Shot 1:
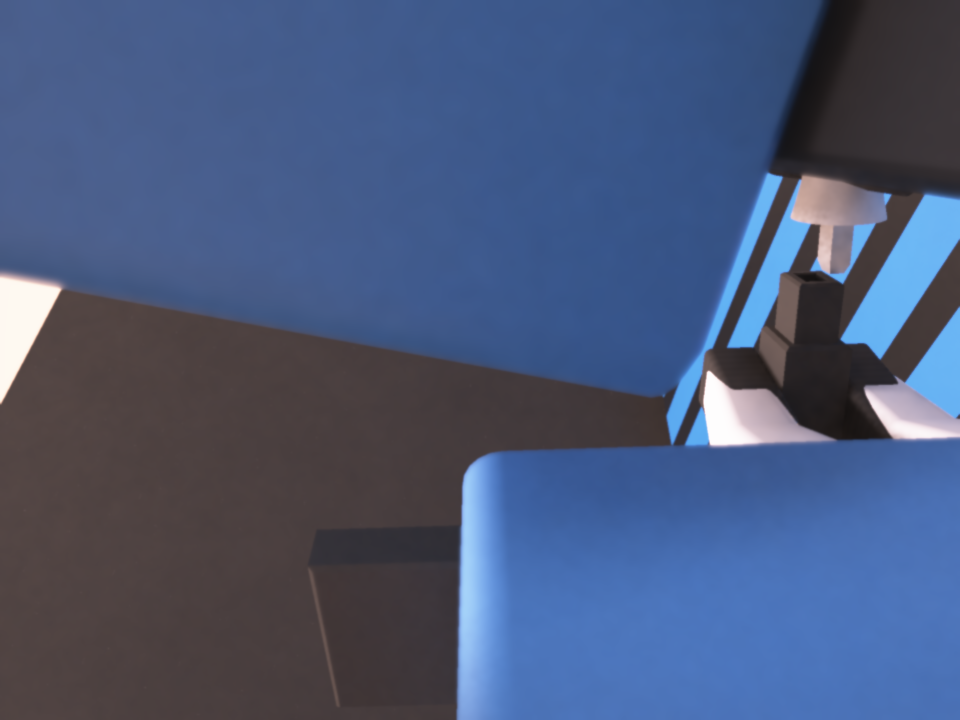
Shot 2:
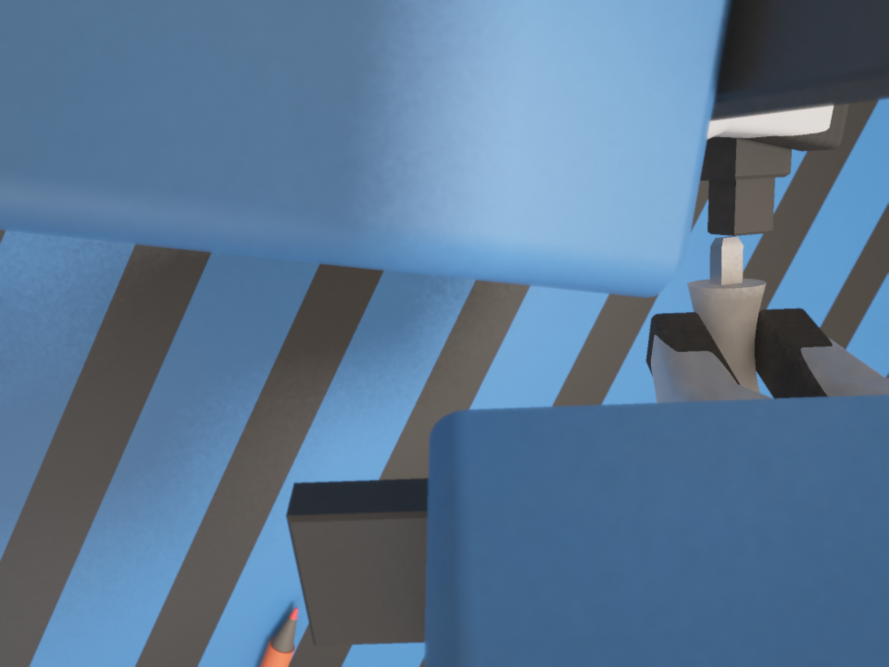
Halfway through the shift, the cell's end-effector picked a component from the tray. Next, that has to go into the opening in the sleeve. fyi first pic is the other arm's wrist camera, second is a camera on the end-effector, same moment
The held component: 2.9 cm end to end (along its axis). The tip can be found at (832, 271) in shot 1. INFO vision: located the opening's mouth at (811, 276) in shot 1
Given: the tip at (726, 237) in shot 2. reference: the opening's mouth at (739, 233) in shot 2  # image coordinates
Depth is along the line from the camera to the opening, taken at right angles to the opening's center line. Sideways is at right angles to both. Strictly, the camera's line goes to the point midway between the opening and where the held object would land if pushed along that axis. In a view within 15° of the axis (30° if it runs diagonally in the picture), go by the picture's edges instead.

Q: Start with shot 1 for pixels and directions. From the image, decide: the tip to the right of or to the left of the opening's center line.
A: right

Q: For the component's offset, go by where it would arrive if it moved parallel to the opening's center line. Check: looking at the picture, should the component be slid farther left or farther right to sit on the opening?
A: Farther left

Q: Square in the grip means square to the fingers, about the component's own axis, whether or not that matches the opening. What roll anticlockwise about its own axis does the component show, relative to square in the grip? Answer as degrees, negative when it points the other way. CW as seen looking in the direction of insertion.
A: -21

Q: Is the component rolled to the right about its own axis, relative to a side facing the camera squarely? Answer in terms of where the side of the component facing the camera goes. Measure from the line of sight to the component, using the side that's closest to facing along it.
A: yes

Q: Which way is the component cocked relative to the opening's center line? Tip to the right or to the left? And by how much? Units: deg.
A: 1° right
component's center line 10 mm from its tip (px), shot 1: (839, 198)
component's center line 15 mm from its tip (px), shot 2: (725, 328)
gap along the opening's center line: 0.7 mm
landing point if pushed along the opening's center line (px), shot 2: (726, 232)
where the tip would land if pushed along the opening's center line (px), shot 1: (832, 276)
